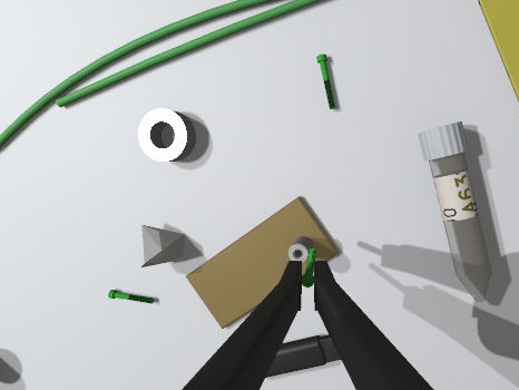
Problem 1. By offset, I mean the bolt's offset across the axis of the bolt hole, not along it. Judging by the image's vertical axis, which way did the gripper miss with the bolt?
Up
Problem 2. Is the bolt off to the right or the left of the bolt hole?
It's off to the right.
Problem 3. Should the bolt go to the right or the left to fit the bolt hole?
It should go to the left.
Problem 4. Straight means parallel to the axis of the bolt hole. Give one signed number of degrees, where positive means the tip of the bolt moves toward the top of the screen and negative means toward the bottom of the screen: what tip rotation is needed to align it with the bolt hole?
-12
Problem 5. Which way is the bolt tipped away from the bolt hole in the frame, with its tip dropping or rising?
rising
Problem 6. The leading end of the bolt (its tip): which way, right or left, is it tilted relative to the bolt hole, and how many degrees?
Left, 3°
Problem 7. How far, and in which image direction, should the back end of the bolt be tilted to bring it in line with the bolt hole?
3° to the left
